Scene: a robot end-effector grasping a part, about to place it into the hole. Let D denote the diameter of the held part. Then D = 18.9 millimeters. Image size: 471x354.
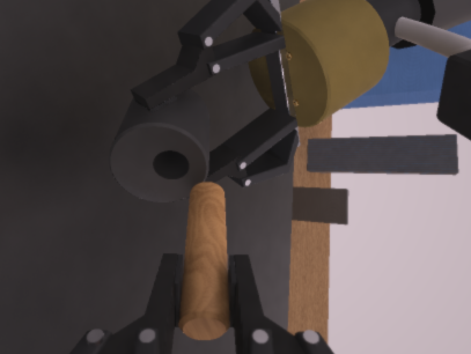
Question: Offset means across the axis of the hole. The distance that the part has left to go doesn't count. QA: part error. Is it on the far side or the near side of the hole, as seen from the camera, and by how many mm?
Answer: Far side, 14.0 mm
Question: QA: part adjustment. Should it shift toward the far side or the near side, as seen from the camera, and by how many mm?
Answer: Near side, 14.0 mm
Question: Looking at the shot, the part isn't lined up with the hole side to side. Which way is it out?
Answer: Right
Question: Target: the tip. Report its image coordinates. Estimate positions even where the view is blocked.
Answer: (207, 193)
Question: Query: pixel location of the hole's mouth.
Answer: (171, 165)
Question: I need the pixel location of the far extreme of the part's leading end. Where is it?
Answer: (205, 203)
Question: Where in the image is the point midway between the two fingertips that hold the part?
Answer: (205, 275)
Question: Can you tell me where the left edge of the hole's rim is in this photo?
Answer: (152, 163)
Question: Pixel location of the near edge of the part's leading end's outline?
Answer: (208, 182)
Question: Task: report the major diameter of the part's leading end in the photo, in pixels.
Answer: 28
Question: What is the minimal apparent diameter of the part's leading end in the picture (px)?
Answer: 21
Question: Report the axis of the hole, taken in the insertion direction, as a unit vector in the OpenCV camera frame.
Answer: [-0.01, -0.56, 0.83]
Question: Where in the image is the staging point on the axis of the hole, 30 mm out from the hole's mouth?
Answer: (164, 205)
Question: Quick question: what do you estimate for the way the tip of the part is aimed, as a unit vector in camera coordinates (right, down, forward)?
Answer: [-0.01, -0.56, 0.83]
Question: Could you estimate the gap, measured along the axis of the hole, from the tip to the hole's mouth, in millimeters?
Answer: 3.9
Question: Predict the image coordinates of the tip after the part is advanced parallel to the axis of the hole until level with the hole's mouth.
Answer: (207, 188)
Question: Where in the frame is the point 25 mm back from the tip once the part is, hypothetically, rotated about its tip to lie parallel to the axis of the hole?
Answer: (206, 227)
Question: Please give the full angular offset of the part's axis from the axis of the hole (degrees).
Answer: 0
